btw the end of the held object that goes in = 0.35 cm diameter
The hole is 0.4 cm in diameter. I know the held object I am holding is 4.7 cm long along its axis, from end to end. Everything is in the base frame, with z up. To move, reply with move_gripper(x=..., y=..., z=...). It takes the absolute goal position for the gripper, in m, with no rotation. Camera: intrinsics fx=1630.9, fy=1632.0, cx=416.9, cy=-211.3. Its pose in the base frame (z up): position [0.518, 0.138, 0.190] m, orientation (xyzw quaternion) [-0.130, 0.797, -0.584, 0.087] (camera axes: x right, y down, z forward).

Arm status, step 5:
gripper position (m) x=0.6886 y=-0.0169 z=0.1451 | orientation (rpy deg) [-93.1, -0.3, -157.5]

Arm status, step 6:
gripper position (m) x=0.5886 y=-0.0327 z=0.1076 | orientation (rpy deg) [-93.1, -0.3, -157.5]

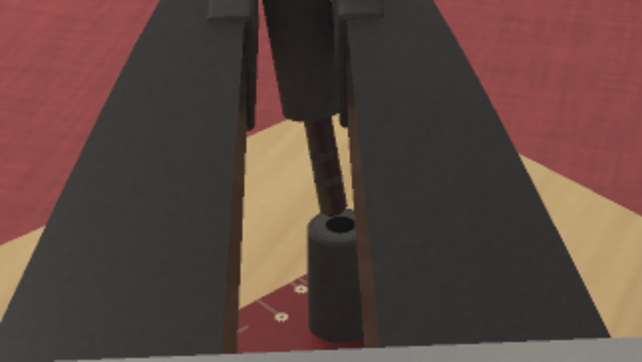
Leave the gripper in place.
move_gripper(x=0.5886, y=-0.0327, z=0.1076)
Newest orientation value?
[-93.1, -0.3, -157.5]
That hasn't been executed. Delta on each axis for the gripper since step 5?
x=-0.1000 y=-0.0158 z=-0.0375
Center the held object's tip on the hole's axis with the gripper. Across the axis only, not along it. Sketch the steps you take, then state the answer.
Now at x=0.5886 y=-0.0327 z=0.1076
Move by x=0.0030 y=-0.0103 z=0.0000
x: 0.5886 + 0.0030 = 0.5916
y: -0.0327 - 0.0103 = -0.0430
z: 0.1076 + 0.0000 = 0.1076
So: move_gripper(x=0.5916, y=-0.0430, z=0.1076)
